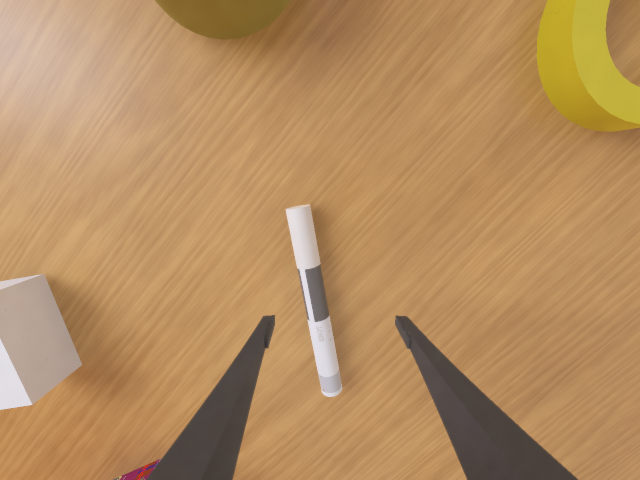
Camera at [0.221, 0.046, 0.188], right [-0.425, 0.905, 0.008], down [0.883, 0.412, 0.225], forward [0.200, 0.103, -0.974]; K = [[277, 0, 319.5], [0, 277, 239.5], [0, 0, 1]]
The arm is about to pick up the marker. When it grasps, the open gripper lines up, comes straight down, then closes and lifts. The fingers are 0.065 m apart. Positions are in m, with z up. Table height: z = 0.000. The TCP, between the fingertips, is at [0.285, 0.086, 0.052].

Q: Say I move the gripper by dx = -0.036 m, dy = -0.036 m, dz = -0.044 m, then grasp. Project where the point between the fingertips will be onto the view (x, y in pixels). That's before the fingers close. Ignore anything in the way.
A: [306, 219]

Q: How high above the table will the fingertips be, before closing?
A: 0.007 m

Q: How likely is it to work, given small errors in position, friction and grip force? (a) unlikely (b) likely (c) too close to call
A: b
